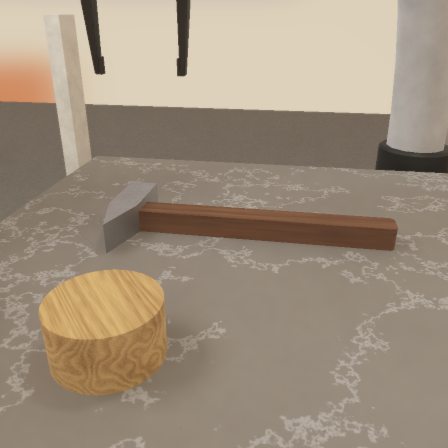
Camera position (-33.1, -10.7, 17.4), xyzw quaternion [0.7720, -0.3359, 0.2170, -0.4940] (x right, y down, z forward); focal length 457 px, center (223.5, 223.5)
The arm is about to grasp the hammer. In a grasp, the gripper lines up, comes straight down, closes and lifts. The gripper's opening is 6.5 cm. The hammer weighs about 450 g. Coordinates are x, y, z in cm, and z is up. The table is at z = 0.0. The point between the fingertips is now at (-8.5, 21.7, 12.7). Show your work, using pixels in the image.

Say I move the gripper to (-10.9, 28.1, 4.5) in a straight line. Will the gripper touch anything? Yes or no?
Path of the gripper's tip: (140, 75) to (86, 160)
Height above the table: 12.7 cm to 4.5 cm
Nothing is in the way.
Answer: No
